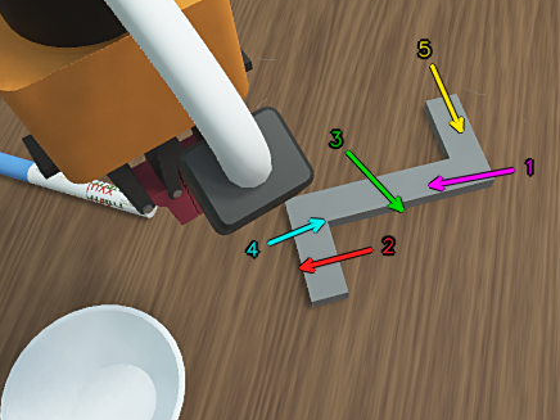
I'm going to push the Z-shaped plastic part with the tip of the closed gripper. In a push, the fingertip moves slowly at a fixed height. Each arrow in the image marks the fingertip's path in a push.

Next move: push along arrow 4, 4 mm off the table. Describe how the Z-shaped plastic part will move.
It slides along with almost no turn.
